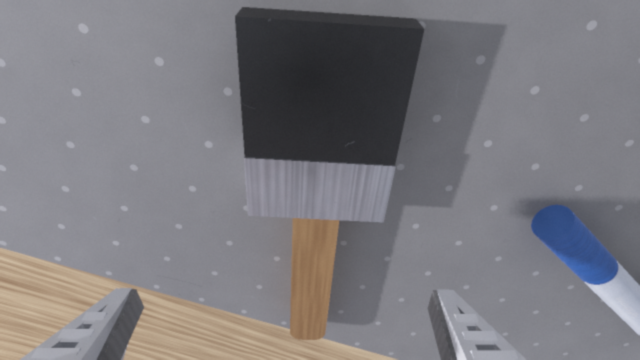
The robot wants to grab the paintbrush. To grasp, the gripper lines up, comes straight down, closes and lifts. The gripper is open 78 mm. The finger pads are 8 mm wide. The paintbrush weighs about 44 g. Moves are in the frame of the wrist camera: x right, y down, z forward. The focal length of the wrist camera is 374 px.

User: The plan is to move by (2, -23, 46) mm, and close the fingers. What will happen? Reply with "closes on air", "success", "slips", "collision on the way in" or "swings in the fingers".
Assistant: success

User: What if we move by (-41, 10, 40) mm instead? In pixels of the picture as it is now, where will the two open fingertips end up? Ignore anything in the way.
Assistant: (81, 290) and (288, 291)

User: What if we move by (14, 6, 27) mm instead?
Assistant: (219, 288) and (446, 289)

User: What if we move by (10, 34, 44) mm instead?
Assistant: (221, 350) and (423, 352)

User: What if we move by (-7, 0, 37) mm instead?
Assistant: (170, 266) and (381, 266)
